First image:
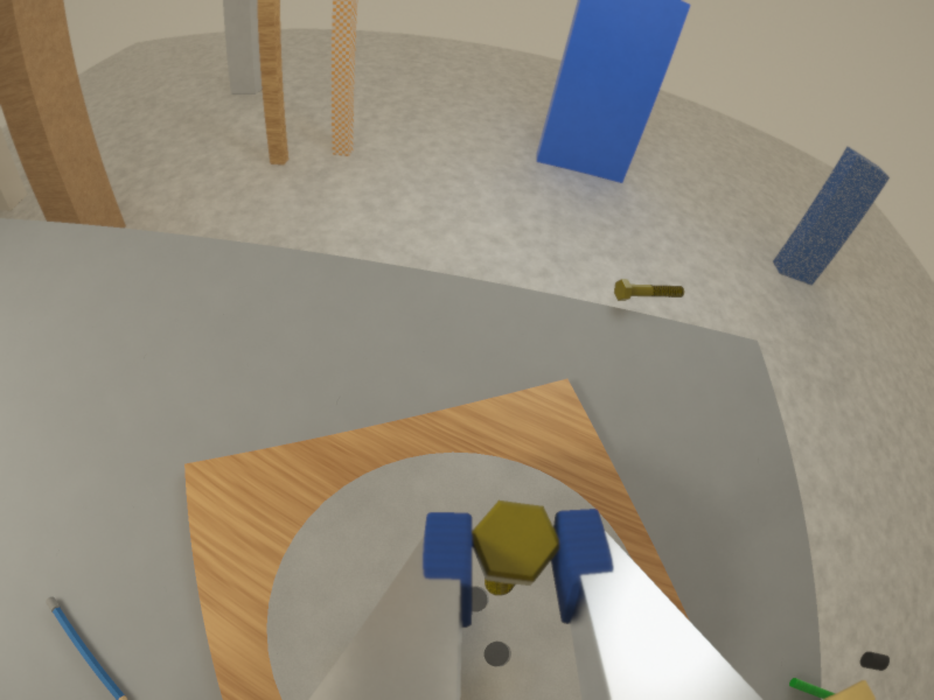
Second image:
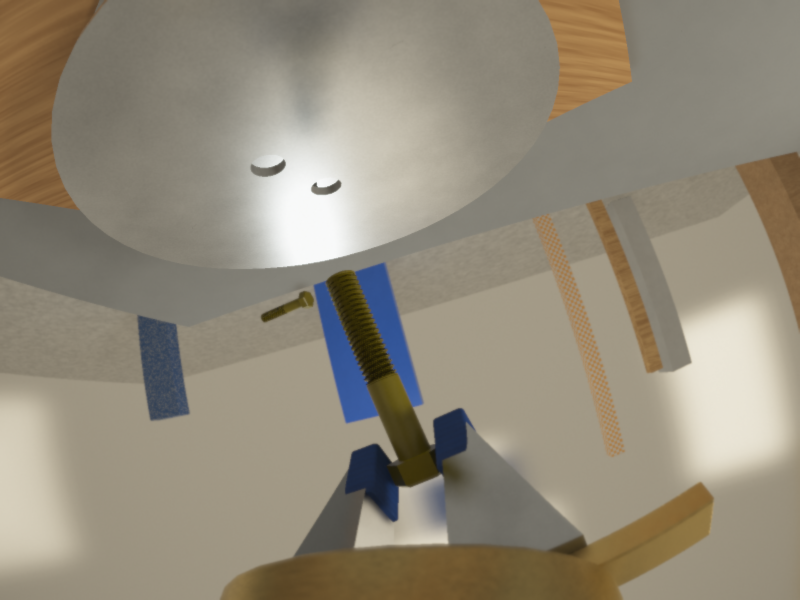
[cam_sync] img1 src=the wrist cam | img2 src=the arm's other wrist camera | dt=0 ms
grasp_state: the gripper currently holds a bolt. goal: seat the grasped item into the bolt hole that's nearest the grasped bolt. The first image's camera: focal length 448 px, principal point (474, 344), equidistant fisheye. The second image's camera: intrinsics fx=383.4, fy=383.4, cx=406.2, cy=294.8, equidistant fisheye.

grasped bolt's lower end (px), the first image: (499, 581)
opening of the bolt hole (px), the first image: (475, 598)
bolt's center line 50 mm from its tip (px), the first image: (508, 559)
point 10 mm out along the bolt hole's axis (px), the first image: (479, 596)
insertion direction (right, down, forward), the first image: [-0.15, 0.61, 0.78]
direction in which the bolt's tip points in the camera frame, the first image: [0.00, 0.61, 0.79]
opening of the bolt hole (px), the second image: (326, 186)
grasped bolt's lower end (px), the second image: (340, 277)
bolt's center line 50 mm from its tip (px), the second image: (394, 407)
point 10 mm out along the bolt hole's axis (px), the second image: (330, 208)
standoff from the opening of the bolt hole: 36.2 mm
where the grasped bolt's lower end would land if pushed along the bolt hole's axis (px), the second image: (322, 194)
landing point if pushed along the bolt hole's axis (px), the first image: (483, 591)
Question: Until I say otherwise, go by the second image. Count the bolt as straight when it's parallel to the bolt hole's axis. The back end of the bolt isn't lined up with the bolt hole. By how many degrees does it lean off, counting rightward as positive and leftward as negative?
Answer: +8°
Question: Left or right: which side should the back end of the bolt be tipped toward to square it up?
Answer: Left
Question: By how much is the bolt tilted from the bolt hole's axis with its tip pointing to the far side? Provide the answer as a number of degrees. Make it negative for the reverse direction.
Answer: 3
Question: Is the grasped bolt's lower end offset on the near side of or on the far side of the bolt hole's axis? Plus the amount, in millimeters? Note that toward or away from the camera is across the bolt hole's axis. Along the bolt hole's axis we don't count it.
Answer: far side, 4.5 mm
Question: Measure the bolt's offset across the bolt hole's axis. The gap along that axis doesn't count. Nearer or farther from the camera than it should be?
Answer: farther
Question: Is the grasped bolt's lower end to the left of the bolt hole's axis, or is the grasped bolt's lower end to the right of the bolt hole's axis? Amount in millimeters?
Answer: left, 2.1 mm
